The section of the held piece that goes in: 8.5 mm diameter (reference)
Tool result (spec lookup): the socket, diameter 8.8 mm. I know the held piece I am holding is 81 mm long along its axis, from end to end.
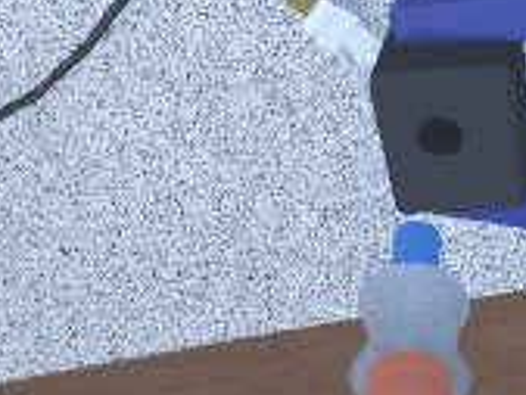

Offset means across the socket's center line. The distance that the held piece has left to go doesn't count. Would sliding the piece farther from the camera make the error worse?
Yes
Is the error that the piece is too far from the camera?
Yes
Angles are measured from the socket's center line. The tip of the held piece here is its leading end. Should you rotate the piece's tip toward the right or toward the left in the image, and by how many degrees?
Toward the right, 6.0°
